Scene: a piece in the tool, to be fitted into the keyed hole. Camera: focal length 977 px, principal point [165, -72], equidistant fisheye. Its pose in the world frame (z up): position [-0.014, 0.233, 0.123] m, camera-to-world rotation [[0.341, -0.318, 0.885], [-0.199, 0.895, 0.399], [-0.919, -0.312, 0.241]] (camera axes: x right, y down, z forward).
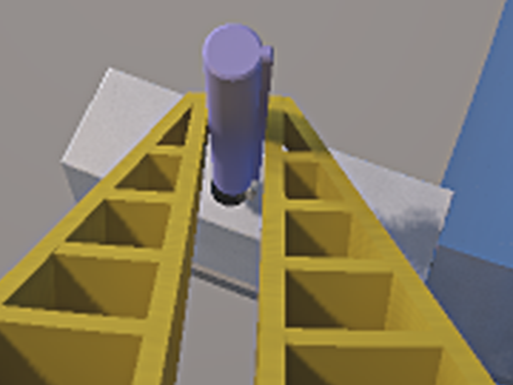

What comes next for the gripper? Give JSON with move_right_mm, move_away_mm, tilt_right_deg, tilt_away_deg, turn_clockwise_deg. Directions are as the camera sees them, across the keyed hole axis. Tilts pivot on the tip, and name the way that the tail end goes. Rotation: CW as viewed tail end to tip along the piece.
{"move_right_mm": -0.4, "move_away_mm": 0.7, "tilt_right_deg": 1, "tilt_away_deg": 6, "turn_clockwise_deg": 18}
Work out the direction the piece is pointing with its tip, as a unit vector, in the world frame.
[0.65, 0.76, 0.01]
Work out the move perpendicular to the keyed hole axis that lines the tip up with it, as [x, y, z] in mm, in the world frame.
[0.5, -0.3, 0.5]
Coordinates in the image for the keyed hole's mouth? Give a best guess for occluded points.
[230, 187]
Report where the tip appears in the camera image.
[233, 175]
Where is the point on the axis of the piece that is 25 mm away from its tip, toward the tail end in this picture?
[233, 149]
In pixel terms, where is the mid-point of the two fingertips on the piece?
[238, 107]
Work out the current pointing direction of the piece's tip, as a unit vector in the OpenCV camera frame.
[0.06, 0.47, 0.88]
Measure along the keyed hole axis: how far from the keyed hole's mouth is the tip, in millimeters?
11 mm
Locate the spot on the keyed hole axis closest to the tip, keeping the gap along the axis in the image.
[231, 173]
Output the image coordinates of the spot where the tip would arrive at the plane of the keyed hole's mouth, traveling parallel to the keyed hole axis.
[231, 190]
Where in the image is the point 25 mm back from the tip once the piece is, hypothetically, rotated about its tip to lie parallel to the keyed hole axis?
[236, 138]
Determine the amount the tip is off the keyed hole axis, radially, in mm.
1
